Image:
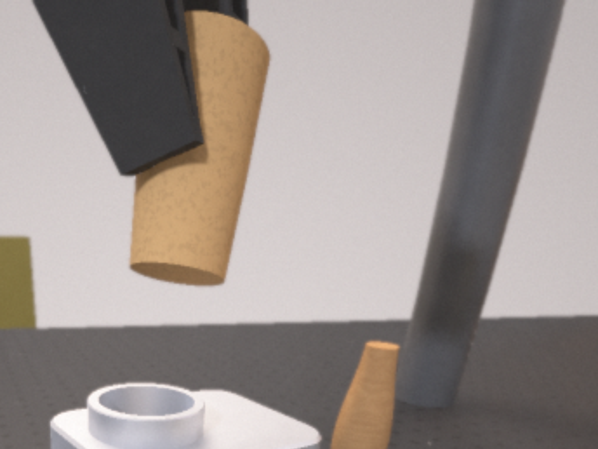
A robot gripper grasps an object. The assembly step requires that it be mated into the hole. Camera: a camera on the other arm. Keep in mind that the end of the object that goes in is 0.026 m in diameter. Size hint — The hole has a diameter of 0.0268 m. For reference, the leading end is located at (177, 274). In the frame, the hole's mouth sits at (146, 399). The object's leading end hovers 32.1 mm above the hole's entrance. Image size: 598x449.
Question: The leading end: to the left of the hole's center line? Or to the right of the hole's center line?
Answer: right

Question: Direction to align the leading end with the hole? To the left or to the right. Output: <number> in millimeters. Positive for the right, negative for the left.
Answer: -6.7

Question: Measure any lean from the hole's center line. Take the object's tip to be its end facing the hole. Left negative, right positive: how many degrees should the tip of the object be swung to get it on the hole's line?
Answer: 6°

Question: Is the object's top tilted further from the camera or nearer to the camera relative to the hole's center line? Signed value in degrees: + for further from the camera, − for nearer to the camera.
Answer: 16

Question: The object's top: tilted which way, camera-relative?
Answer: Away from the camera.

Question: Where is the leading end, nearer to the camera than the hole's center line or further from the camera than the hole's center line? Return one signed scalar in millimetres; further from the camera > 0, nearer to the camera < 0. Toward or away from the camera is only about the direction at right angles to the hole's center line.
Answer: -2.3

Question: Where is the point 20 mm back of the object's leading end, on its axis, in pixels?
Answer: (189, 183)

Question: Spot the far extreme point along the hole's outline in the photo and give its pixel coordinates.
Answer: (147, 386)

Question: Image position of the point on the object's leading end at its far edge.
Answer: (174, 283)

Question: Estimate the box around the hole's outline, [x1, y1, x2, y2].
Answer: [97, 385, 194, 416]

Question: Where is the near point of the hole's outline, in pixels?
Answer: (144, 415)

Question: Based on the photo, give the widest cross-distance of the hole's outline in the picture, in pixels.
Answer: 97

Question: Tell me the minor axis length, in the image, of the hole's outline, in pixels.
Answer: 30

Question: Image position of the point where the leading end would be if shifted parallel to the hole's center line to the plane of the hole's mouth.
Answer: (170, 403)
